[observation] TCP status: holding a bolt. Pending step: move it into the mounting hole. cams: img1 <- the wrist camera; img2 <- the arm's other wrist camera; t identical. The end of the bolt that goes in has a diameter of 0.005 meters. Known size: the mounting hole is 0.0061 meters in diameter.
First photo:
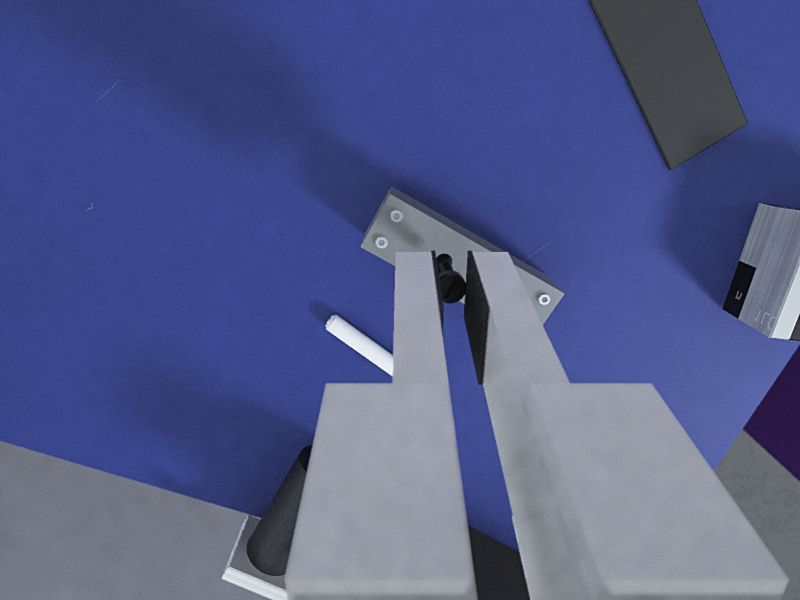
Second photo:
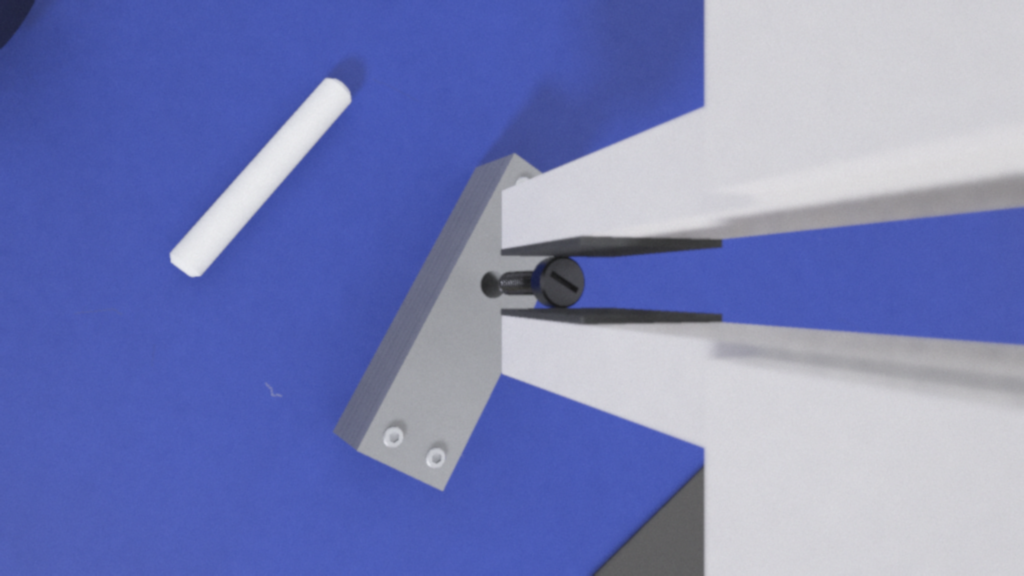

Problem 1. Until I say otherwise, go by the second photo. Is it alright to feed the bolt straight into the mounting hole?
Yes. It's lined up and straight, so guide it straight in.
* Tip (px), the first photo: (445, 268)
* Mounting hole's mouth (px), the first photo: (443, 261)
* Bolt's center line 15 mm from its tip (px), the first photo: (448, 281)
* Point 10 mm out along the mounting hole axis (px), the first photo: (446, 269)
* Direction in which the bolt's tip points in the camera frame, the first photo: [0.01, -0.32, 0.95]
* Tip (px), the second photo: (508, 283)
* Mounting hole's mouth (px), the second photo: (493, 284)
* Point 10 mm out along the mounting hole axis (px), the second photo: (513, 284)
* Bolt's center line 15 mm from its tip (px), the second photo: (544, 282)
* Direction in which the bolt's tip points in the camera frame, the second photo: [-0.46, 0.01, 0.89]
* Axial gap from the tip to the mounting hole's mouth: 0.80 cm
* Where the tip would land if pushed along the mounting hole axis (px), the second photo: (492, 283)
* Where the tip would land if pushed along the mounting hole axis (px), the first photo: (443, 262)
